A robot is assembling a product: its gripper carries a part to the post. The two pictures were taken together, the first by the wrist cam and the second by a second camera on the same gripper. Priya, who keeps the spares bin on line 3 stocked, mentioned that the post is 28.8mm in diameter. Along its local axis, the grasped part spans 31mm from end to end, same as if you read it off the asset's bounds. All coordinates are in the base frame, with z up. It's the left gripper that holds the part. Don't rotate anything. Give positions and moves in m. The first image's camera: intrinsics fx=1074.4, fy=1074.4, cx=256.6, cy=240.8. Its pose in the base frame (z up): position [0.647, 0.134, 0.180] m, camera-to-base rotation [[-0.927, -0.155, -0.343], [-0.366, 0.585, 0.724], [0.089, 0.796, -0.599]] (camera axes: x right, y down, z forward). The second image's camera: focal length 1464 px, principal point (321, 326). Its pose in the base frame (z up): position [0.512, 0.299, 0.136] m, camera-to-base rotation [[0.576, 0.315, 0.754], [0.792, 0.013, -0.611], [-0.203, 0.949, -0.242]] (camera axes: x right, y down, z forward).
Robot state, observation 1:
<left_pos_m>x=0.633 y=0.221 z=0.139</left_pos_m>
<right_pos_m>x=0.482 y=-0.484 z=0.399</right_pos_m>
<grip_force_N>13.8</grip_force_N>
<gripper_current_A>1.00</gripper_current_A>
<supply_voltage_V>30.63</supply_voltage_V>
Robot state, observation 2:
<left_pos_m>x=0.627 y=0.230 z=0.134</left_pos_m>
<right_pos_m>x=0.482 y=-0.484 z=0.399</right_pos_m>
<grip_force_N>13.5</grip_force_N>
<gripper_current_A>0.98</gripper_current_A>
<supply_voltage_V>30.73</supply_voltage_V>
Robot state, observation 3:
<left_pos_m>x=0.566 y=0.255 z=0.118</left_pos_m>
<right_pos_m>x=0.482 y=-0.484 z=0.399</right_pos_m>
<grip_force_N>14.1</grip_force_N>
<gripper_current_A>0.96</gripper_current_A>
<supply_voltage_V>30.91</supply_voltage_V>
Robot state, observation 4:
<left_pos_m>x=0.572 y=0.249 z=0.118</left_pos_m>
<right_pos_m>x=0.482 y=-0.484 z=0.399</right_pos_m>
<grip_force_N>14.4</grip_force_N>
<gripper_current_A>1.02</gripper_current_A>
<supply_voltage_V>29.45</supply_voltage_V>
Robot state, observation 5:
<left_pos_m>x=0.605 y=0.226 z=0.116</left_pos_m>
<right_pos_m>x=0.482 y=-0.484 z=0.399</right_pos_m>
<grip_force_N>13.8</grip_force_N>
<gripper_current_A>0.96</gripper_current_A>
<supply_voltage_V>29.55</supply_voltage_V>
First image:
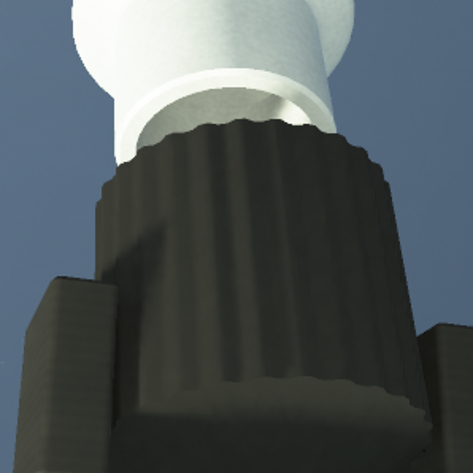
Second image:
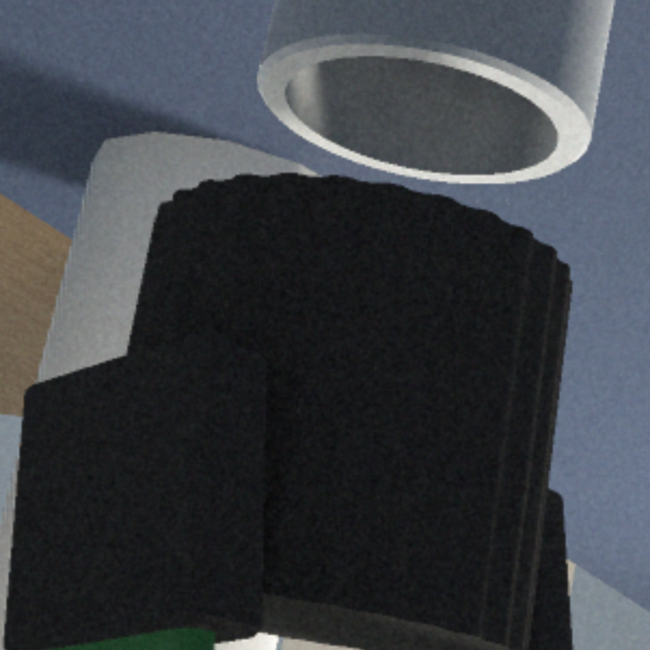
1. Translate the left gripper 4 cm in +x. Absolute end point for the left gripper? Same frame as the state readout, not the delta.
x=0.645 y=0.226 z=0.116
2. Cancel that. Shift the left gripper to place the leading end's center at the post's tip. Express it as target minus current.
x=0.000 y=0.003 z=-0.013
